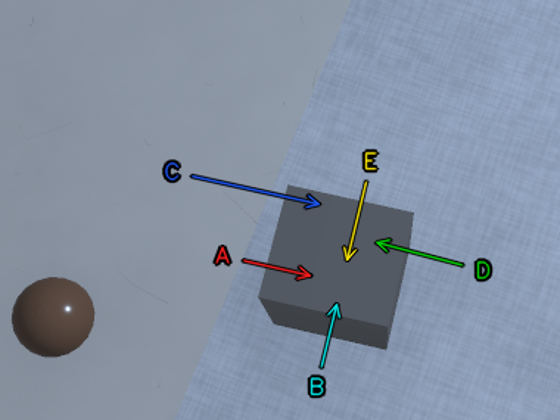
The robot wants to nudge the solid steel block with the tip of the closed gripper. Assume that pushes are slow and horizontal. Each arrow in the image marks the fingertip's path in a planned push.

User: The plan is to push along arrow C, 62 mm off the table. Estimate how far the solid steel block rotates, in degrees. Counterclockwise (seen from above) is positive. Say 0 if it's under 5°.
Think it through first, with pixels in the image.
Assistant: The push goes from (192, 176) to (318, 204).
In the image, it goes mostly right.
The center of mass is at (339, 271). Projected to the push's height, it's at (337, 259).
The push's line passes above the center of mass.
Pushing right, above the center of mass, turns it clockwise.
Answer: -24
